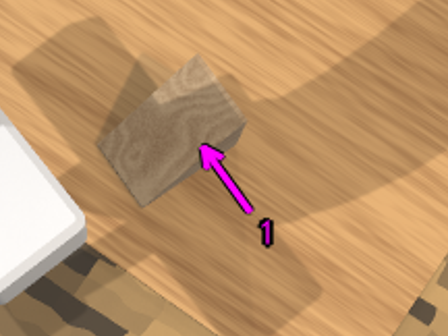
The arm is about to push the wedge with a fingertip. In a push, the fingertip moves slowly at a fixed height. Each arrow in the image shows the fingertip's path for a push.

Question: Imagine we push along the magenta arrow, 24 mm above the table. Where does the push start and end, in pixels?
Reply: From (248, 210) to (204, 148)

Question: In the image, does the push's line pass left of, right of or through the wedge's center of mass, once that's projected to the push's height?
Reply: Through it

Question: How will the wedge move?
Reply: It slides along with almost no turn.
